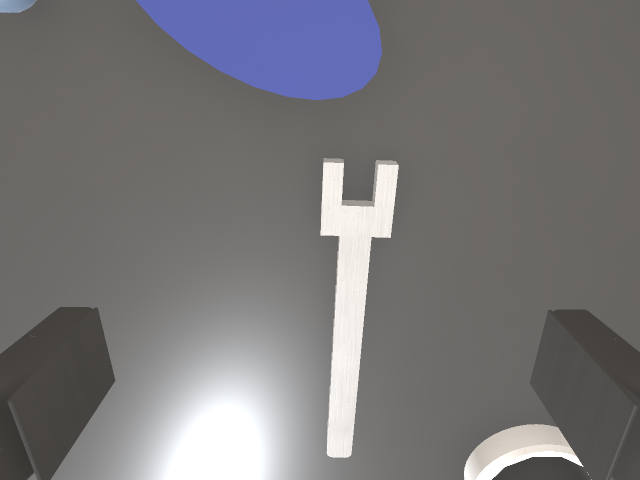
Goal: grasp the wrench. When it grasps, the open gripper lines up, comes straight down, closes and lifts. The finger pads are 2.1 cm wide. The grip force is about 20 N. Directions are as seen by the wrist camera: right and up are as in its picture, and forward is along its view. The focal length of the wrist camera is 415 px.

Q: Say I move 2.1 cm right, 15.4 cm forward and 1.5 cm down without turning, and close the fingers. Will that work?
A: Yes

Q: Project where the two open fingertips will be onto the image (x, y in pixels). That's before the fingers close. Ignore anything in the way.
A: (271, 305) and (438, 306)

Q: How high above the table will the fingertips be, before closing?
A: 0.6 cm
